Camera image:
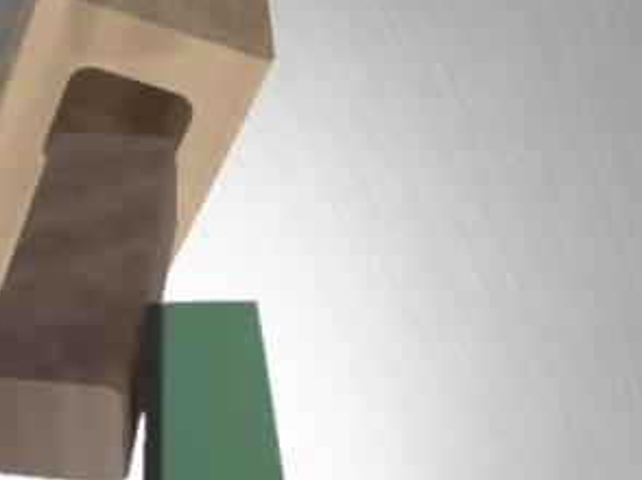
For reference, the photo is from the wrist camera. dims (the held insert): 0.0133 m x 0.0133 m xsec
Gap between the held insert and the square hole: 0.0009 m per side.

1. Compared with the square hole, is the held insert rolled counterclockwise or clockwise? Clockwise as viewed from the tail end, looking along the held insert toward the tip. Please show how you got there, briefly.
Across its tip, its midline runs from (59, 181) to (172, 186)
Matched to the square hole, that would run from (62, 164) to (168, 203)
So it's rolled about 21° counterclockwise
=> Counterclockwise

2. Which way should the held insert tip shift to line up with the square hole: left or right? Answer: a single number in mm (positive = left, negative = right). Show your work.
Tip at (115, 184), square hole at (116, 132)
Gap along the axis ≈ 12.4 mm
Pushed straight in, it lands at (121, 120)
Its miss has a component of 3.7 px right
Scale that way ≈ 8.56 px/mm
Offset = 3.7 / 8.56 = 0.4 mm
=> +0.4

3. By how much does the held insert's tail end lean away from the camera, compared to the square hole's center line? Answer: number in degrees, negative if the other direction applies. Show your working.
Tip at (115, 184)
30 mm back along its center line: (65, 376)
If it were straight, that would be at (94, 385)
The difference has a component of 4.8 px towards the camera
At about 7.75 px/mm, that's 4.8 / 7.75 = 0.6 mm
Its tail end leans asin(0.6 / 30) = 1° that way, so its tip points away from the camera
=> -1

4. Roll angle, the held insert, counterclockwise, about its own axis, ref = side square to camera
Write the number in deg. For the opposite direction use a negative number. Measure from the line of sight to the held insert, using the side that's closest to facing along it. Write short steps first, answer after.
Across its tip, its midline runs from (59, 181) to (172, 186)
Square to the camera, that would run from (60, 170) to (170, 197)
So it's rolled about 14° counterclockwise
=> +14

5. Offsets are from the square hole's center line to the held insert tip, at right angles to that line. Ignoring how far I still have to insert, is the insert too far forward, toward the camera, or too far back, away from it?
It's too far forward.

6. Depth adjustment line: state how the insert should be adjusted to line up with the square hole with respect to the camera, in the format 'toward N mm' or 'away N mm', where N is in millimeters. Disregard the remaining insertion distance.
away 1.7 mm

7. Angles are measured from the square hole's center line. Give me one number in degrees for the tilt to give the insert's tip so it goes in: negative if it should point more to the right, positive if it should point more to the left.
+5°

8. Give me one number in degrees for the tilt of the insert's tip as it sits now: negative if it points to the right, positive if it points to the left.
-5°
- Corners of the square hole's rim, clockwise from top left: (75, 60), (200, 100), (155, 199), (36, 161)
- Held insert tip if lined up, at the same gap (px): (110, 195)
